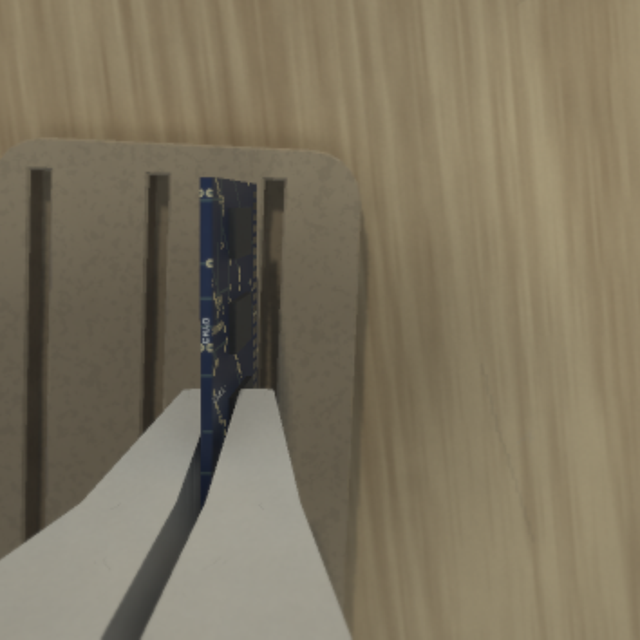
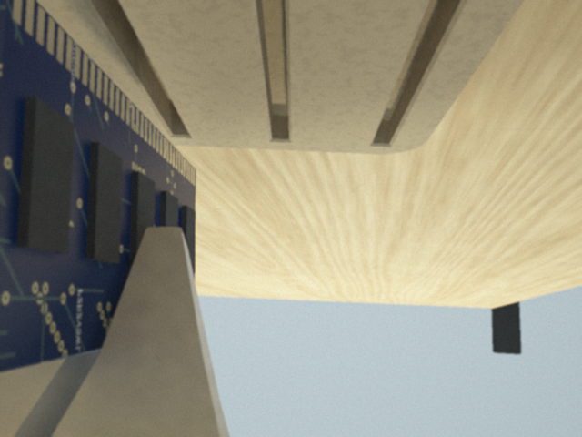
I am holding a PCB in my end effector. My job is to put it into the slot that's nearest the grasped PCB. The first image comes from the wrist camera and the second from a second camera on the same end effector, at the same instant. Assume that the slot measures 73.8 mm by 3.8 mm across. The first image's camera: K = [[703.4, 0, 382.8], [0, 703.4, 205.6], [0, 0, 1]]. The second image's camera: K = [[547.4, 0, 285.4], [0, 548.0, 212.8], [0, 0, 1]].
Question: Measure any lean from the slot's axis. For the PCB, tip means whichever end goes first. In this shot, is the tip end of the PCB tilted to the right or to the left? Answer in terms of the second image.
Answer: It's tilted to the left.
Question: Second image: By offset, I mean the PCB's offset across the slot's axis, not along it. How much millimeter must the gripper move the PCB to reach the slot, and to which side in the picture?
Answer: 2 mm to the left
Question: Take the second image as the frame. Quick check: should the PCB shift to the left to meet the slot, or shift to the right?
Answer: It should shift to the left.
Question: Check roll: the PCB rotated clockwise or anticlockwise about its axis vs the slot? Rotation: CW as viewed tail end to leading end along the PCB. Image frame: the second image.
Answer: Anticlockwise
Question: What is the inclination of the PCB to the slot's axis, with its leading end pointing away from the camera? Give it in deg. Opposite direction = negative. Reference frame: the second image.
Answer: -2
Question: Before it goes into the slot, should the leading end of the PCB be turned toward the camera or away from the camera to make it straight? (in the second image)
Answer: away
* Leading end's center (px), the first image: (253, 382)
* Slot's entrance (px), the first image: (267, 370)
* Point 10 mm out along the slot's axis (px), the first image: (262, 387)
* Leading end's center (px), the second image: (137, 112)
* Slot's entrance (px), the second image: (131, 52)
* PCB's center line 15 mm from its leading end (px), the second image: (134, 210)
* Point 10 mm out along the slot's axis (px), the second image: (124, 113)
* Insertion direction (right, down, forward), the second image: [0.05, -0.98, 0.21]
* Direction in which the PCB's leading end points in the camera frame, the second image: [-0.02, -0.99, 0.16]
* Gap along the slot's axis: 9 mm
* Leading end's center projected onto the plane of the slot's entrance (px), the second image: (144, 54)
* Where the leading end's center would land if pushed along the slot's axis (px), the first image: (258, 367)
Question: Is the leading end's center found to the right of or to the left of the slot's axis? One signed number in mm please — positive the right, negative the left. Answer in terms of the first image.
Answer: -2
